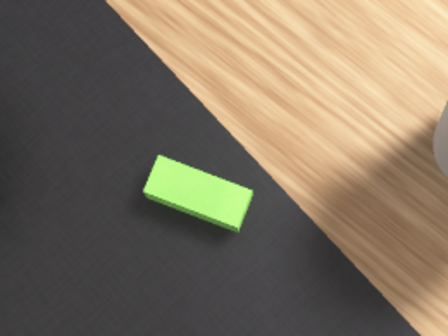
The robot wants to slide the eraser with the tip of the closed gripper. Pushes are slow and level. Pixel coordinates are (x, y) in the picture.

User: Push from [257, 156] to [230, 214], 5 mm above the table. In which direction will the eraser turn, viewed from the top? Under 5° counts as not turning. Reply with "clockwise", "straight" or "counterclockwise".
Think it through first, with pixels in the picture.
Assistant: In the picture, it goes mostly down.
The center of mass is at [198, 194].
The push's line passes right of the center of mass.
Pushing down, right of the center of mass, turns it clockwise.
Answer: clockwise
